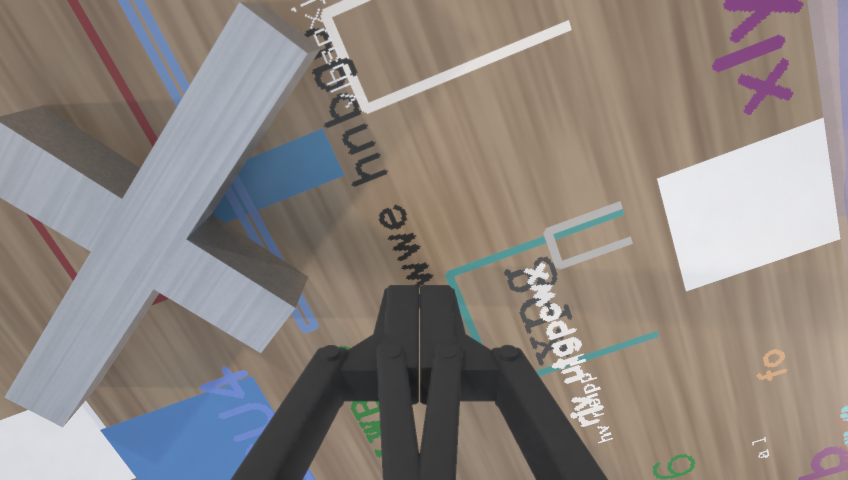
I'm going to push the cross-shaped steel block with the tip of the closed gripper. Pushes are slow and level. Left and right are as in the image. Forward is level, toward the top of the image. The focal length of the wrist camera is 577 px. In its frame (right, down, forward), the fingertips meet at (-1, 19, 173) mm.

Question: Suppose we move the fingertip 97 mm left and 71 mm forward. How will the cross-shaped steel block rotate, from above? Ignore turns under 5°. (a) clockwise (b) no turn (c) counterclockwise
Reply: c
